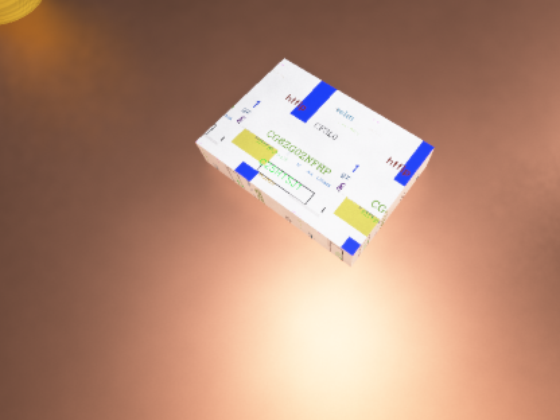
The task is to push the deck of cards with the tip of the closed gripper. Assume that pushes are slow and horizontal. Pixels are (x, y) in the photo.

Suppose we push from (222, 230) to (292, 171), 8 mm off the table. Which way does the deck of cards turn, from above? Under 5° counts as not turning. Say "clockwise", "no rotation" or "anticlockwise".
no rotation
